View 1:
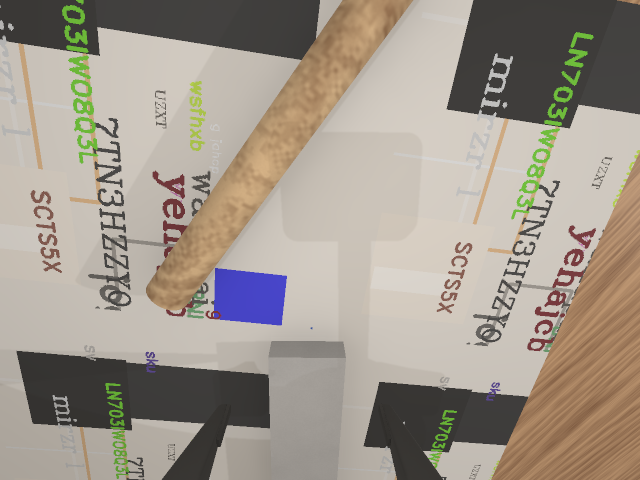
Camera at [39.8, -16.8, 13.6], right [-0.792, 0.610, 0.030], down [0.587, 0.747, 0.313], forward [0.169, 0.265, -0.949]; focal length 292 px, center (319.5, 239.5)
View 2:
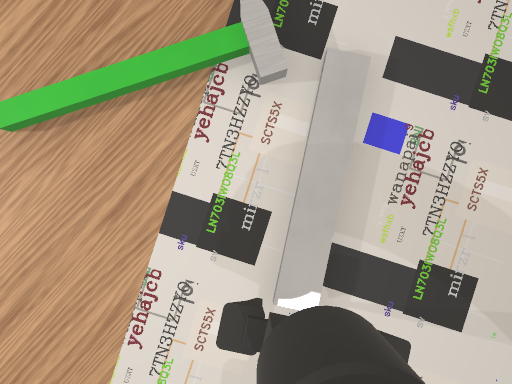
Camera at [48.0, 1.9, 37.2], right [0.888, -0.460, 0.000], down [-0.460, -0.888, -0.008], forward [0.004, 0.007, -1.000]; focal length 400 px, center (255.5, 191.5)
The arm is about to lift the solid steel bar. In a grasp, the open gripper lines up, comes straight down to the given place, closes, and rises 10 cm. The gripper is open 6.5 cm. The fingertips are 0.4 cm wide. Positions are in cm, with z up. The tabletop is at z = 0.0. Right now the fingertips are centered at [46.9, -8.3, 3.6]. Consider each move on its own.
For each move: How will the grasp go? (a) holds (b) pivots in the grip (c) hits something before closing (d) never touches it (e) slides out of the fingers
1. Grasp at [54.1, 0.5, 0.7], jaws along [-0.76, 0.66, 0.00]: a
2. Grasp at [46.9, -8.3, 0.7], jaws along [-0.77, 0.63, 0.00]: b
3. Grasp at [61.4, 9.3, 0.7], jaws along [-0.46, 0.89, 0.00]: e
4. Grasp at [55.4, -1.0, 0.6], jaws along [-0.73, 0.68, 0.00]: c
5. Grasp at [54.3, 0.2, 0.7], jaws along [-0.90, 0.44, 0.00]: a
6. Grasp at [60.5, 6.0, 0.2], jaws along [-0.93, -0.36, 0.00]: c
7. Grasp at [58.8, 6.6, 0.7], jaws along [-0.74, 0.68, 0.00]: b
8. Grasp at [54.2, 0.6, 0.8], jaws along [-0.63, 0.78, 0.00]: a
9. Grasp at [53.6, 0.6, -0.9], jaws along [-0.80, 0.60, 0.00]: c
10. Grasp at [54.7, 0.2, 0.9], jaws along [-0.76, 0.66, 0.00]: a
